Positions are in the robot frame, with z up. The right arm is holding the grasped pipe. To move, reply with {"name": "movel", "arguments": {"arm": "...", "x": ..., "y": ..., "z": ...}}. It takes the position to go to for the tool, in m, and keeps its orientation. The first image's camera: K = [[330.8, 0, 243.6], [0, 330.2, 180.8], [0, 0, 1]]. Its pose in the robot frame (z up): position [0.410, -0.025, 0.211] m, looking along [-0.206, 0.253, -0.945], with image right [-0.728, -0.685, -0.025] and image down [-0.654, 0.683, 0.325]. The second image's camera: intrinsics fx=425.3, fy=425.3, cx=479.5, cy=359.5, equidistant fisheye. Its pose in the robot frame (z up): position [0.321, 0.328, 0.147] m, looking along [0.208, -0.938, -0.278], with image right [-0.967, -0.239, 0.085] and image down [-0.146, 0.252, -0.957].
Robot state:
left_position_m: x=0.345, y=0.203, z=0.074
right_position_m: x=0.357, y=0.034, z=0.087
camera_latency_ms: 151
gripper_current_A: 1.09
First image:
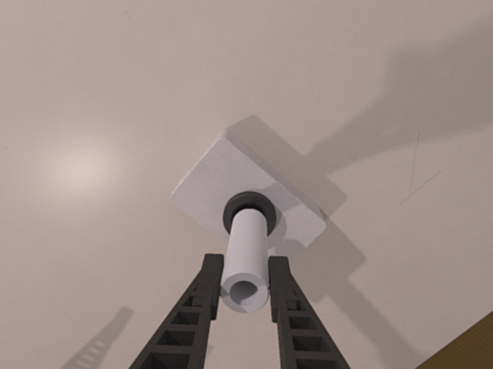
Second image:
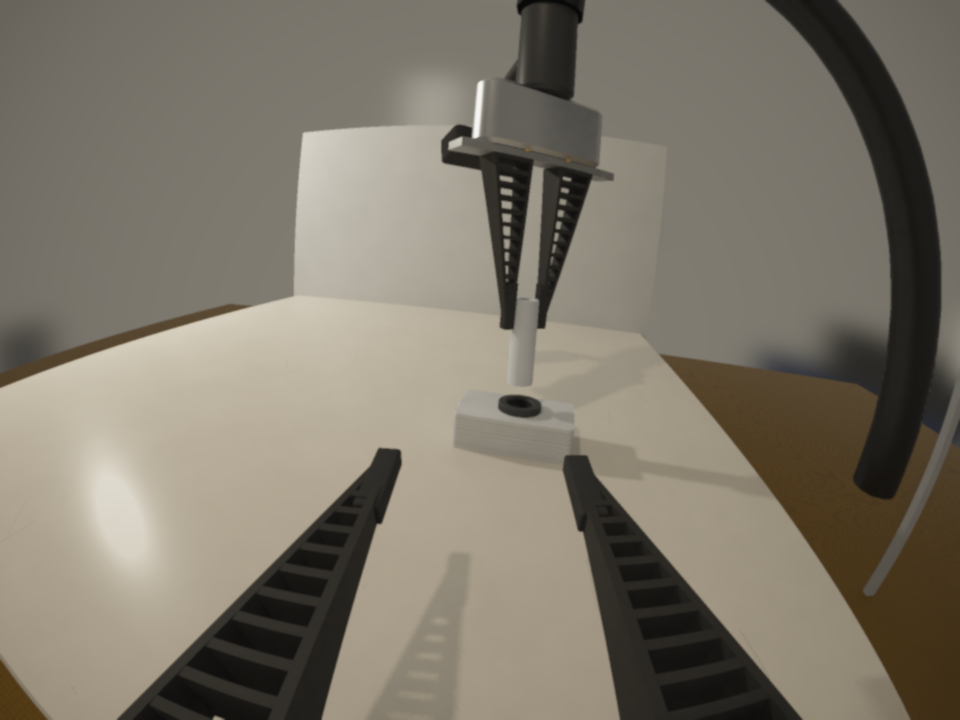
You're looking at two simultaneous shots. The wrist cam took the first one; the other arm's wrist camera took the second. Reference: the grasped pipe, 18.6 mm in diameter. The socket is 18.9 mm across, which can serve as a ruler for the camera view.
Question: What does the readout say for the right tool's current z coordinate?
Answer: 0.087 m
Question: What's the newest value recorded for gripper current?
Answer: 1.09 A
